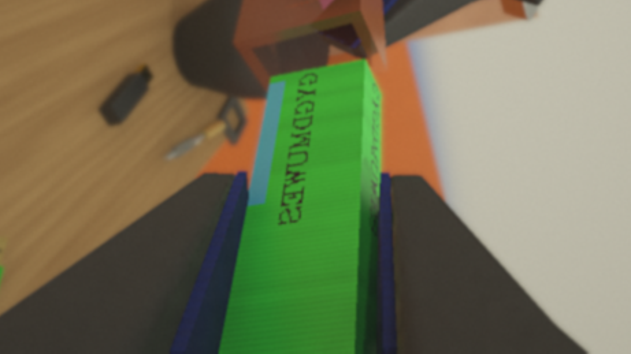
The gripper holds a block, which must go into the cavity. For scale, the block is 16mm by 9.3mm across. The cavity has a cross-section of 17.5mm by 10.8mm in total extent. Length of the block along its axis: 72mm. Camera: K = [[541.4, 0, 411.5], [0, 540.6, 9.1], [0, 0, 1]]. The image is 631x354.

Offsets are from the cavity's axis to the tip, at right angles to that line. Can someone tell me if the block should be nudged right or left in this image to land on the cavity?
It should be nudged left.
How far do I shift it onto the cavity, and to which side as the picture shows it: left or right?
3 mm to the left
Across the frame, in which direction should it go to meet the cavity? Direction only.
left
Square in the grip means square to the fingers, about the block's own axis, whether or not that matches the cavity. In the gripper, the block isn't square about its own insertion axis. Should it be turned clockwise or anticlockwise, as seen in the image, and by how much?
clockwise, 19°
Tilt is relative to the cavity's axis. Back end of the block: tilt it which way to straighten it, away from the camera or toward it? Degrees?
Toward the camera, 4°
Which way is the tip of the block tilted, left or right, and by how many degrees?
Right, 3 degrees
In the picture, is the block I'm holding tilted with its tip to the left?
No
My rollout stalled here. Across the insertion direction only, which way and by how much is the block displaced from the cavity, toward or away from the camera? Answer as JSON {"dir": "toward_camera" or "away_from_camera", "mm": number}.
{"dir": "away_from_camera", "mm": 2}
